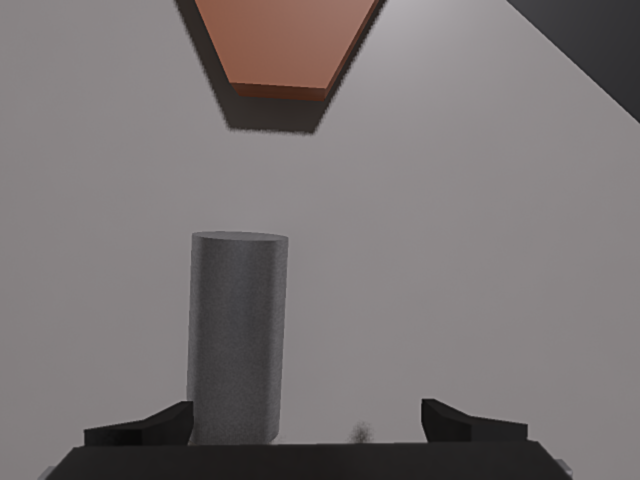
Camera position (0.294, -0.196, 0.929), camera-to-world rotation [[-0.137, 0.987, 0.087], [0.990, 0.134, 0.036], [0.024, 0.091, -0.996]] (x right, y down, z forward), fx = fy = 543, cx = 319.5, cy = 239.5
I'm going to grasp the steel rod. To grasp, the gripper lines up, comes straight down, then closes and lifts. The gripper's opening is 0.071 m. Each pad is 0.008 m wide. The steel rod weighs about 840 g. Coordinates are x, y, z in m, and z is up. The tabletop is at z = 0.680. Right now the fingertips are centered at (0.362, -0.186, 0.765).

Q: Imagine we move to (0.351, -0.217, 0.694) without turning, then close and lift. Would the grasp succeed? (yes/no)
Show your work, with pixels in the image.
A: Open fingertips: (159, 314) and (321, 313)
Their height above the table: 0.014 m
Way in: clear.
The fingers overlap it by 0.027 m from their tips.
Width at the pads: 0.040 m
Once gripped, the pads press on it head-on.
Weight: about 840 g
Center of mass: (236, 333), 0.007 m horizontally from the middle of where it's gripped
The pads can hold that.
Answer: yes
